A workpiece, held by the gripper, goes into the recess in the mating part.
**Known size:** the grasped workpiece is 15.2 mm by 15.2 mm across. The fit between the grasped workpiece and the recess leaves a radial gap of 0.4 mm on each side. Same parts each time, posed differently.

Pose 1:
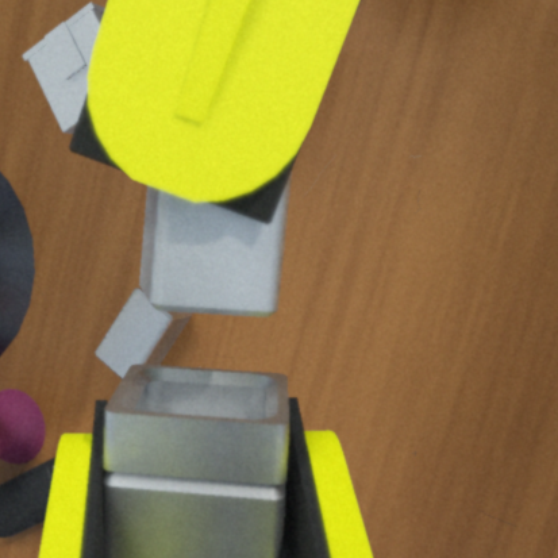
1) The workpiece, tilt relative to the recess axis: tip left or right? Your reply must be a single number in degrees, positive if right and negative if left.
-3
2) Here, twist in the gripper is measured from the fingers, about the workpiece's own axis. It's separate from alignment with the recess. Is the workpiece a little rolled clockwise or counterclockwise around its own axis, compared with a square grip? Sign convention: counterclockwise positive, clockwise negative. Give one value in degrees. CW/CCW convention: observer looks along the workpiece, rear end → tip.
+14
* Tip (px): (204, 303)
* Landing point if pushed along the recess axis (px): (201, 395)

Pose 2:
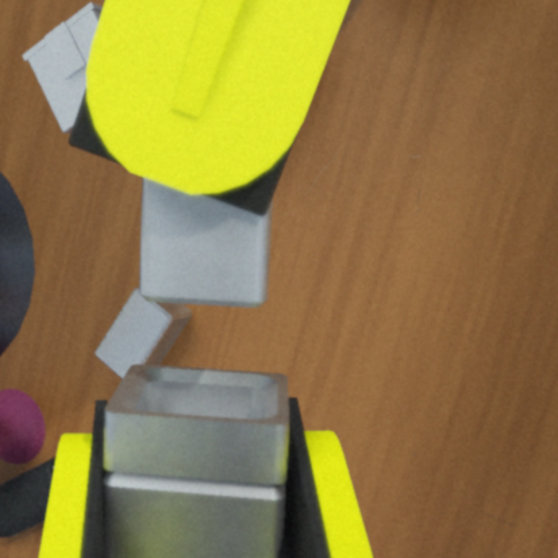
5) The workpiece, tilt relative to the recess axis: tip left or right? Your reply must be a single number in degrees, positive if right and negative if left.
0
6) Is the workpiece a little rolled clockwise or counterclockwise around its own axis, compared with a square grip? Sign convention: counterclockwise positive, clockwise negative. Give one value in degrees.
0
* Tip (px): (206, 293)
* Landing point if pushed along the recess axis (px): (202, 391)
